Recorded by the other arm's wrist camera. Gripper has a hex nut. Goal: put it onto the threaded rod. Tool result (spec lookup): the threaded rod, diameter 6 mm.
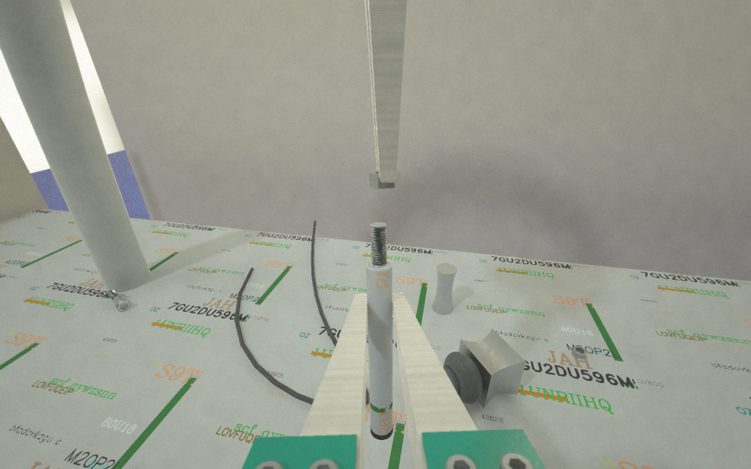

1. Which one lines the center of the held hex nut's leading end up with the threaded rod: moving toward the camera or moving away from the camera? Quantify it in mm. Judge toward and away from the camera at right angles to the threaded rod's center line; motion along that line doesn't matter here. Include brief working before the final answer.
Leading end at (385, 186), threaded rod at (378, 224)
Gap along the axis ≈ 13.5 mm
Pushed straight on, it lands at (385, 223)
Its miss has a component of 1.2 px away from the camera
Scale that way ≈ 0.75 px/mm
Offset = 1.2 / 0.75 = 1.6 mm
Final answer: toward, 1.6 mm
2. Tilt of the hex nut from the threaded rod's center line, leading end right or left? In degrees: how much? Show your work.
Leading end at (385, 186)
10 mm back along its center line: (384, 158)
If it were straight, that would be at (384, 158)
The difference has a component of 0.0 px right
At about 2.88 px/mm, that's 0.0 / 2.88 = 0.0 mm
Its rear end leans asin(0.0 / 10) = 0° that way
Final answer: 0°
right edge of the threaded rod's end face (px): (386, 224)
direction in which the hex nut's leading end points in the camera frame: [0.02, 0.95, 0.31]
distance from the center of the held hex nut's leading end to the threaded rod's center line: 3.0 mm
